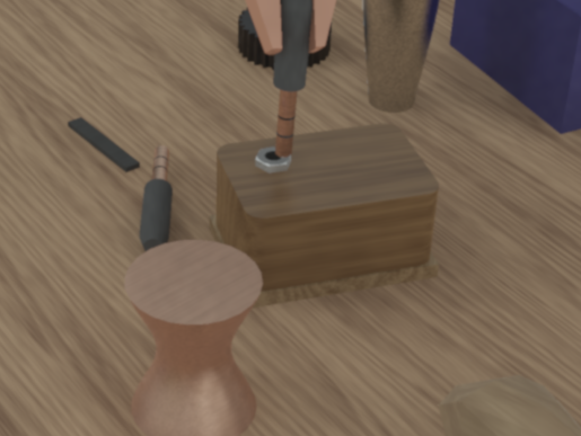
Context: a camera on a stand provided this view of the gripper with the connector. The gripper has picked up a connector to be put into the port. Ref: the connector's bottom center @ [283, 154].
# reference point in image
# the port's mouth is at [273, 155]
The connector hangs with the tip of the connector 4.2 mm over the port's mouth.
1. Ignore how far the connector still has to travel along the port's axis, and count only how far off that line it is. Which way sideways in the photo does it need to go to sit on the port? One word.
left
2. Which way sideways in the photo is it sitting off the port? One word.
right
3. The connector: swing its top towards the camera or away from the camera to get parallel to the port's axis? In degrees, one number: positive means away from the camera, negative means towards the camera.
-0.3
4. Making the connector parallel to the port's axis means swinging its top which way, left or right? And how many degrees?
left, 1.9 deg
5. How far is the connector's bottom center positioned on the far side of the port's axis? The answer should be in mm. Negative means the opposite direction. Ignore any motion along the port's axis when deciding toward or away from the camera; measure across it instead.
-5.3
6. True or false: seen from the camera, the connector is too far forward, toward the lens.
True
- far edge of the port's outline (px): [273, 151]
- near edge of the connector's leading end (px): [283, 157]
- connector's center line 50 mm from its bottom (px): [293, 33]
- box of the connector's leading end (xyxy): [277, 151, 289, 157]
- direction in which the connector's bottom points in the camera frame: [-0.07, 0.81, 0.58]
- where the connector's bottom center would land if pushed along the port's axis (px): [282, 164]
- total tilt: 1.9 deg
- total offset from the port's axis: 6.4 mm
